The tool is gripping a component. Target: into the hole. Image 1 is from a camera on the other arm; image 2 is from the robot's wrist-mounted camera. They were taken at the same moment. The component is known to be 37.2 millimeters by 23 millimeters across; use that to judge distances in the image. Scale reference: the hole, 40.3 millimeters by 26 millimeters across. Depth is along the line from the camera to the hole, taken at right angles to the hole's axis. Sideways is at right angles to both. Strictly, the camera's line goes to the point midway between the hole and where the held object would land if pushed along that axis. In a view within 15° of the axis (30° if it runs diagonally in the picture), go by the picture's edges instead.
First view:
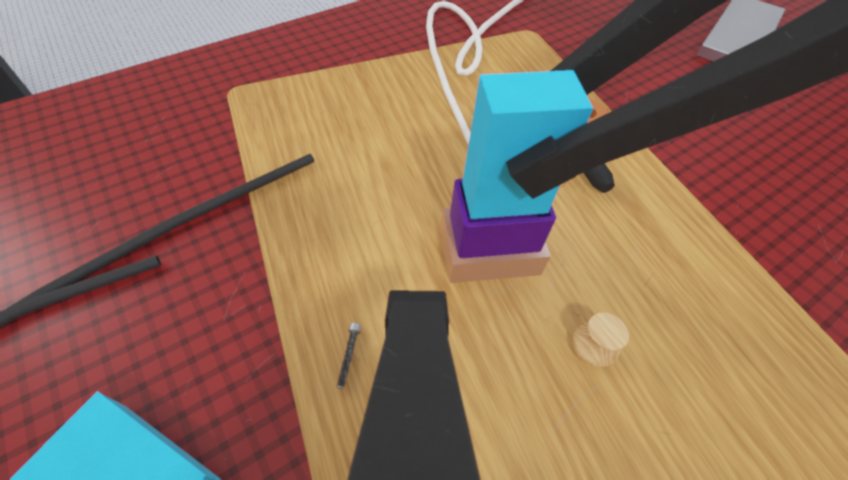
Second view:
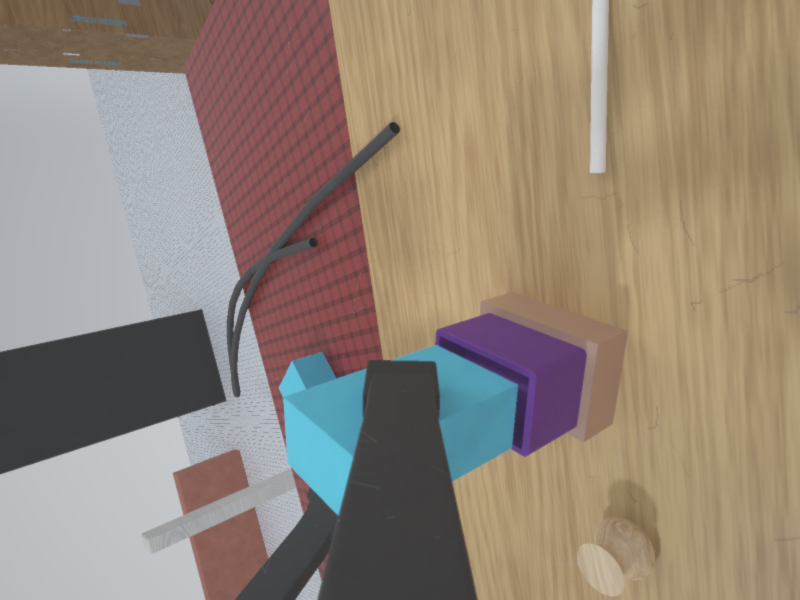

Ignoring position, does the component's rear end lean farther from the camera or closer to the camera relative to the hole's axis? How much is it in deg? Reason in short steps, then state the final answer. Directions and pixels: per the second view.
Tip at (472, 393)
50 mm back along its center line: (349, 447)
If it were straight, that would be at (349, 447)
The difference has a component of 0.0 px closer to the camera
At about 1.62 px/mm, that's 0.0 / 1.62 = 0.0 mm
Its rear end leans asin(0.0 / 50) = 0° that way
Final answer: 0 degrees
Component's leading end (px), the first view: (504, 197)
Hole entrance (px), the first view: (504, 198)
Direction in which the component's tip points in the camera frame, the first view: [-0.03, 0.57, 0.82]
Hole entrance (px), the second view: (478, 389)
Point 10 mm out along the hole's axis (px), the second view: (457, 398)
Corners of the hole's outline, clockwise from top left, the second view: (439, 335), (529, 377), (521, 449), (436, 399)
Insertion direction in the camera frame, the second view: [0.78, -0.19, 0.60]
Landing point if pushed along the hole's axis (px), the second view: (476, 391)
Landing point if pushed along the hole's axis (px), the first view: (503, 200)
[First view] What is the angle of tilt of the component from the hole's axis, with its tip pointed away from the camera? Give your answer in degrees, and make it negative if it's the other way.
0
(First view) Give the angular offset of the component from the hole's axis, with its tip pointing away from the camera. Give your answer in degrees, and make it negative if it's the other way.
0
